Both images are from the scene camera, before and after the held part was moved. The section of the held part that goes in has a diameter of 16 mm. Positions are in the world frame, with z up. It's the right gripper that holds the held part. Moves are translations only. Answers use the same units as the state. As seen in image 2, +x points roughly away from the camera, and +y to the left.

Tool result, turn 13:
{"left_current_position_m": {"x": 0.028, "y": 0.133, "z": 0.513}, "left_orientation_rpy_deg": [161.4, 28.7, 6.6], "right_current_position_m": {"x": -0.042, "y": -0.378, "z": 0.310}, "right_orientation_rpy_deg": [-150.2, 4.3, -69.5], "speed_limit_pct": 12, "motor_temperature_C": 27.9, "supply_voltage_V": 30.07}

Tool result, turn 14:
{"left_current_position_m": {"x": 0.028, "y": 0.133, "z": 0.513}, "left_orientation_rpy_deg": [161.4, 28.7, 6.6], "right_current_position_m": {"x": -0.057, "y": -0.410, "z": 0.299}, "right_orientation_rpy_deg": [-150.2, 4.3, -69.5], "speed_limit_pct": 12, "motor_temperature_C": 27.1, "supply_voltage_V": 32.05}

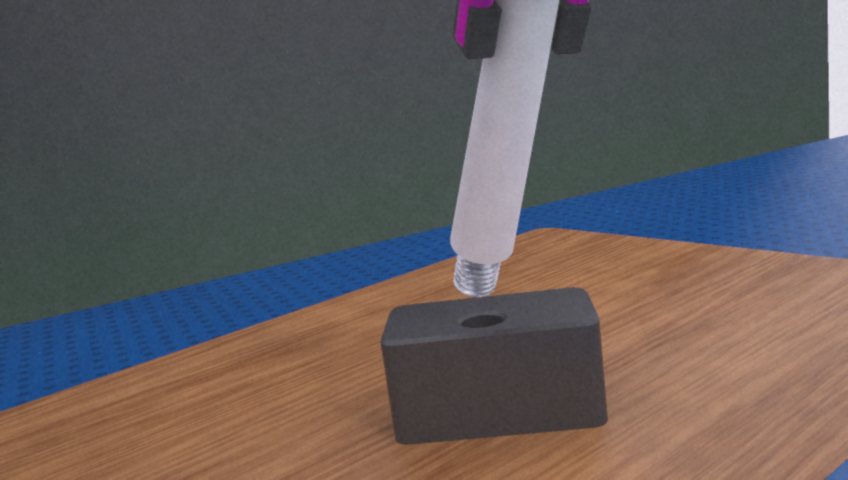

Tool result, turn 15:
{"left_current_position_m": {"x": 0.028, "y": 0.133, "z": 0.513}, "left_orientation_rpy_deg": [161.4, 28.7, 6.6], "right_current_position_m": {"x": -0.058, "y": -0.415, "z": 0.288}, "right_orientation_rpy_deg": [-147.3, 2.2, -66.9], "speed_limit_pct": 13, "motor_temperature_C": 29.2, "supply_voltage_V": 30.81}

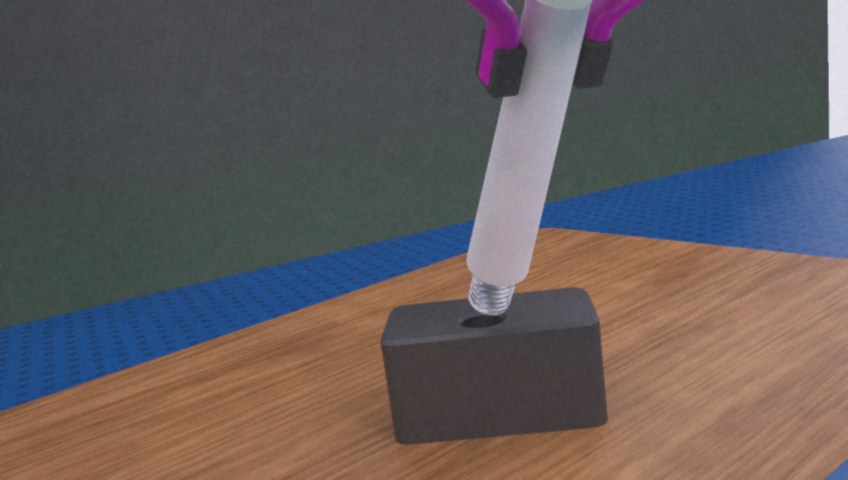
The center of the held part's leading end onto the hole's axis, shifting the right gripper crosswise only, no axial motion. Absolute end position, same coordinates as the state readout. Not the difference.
{"x": -0.049, "y": -0.411, "z": 0.288}

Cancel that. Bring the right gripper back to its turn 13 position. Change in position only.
{"x": 0.016, "y": 0.037, "z": 0.022}

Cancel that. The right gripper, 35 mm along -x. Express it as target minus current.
{"x": -0.035, "y": 0.000, "z": 0.000}
